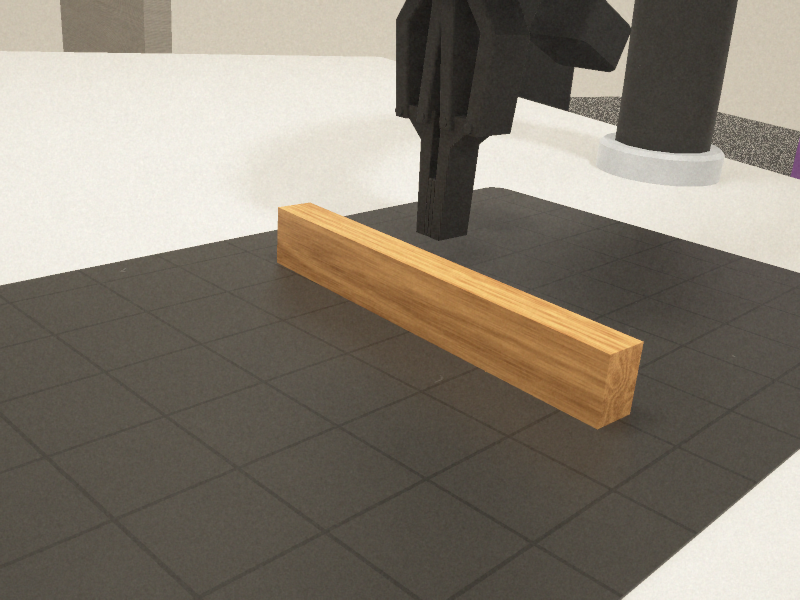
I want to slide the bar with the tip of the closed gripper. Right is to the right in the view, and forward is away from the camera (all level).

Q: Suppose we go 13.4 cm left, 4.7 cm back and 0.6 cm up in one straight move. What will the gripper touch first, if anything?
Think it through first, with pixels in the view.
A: Path of the gripper's tip: [441, 233] to [127, 230]
Height above the table: 1.5 cm to 2.1 cm
After 4.3 cm, a finger hits the bar at [334, 234].
Answer: The bar
